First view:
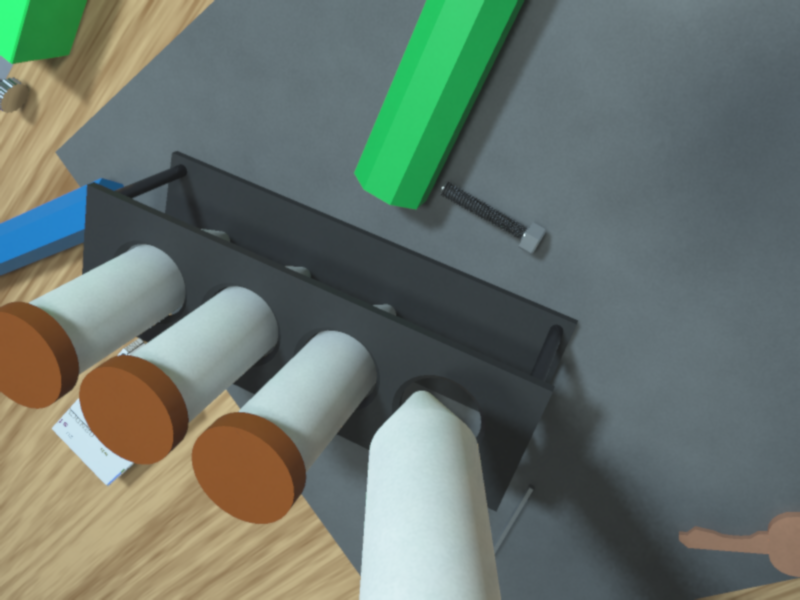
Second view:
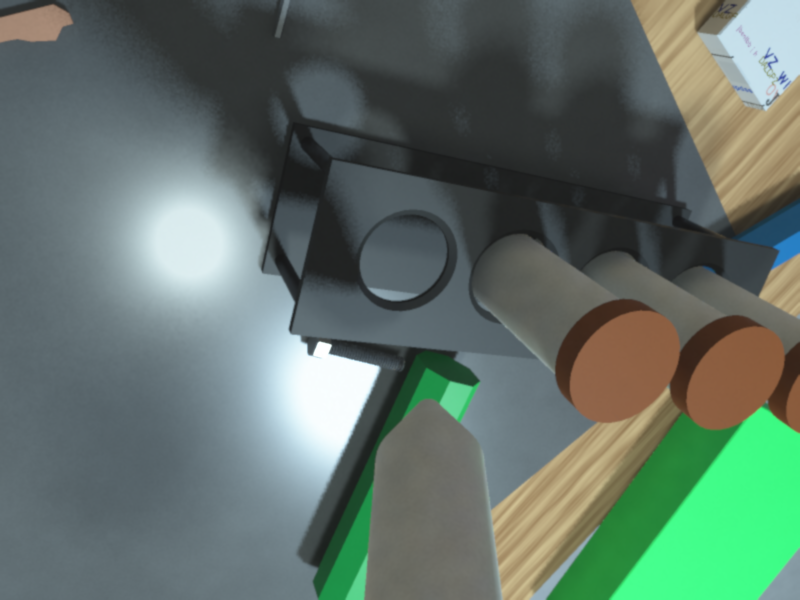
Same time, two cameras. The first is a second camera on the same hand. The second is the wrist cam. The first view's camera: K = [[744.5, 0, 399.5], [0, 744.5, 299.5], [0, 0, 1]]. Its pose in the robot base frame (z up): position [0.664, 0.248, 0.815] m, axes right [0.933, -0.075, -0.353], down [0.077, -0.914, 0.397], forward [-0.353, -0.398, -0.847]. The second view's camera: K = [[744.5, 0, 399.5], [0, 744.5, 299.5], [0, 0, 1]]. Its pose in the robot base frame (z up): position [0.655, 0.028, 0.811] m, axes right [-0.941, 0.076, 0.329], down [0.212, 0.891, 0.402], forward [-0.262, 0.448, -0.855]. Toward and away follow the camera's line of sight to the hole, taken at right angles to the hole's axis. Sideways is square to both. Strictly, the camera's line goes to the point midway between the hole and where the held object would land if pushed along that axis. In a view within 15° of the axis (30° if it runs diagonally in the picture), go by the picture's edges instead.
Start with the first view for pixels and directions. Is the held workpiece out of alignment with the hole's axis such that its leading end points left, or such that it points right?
Left
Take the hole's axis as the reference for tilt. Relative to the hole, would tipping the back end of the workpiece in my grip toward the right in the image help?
No
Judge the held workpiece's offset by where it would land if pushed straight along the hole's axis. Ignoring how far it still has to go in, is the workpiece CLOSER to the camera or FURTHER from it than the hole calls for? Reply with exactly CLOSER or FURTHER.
CLOSER
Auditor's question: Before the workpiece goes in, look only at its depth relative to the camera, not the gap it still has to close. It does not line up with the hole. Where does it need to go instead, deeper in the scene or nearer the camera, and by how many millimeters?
Deeper in the scene, 28.5 mm
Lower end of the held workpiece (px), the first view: (421, 401)
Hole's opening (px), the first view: (437, 418)
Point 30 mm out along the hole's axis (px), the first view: (405, 473)
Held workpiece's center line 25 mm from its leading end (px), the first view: (424, 459)
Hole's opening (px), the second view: (407, 261)
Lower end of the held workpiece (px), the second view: (428, 409)
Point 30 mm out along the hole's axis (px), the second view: (446, 303)
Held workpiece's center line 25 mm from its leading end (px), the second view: (429, 467)
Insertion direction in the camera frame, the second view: [-0.33, -0.40, 0.85]
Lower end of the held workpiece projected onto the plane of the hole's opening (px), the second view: (388, 350)
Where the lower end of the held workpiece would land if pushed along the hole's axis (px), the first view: (458, 343)
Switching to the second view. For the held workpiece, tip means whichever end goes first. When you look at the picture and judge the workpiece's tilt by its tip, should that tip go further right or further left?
The tip should go further left.
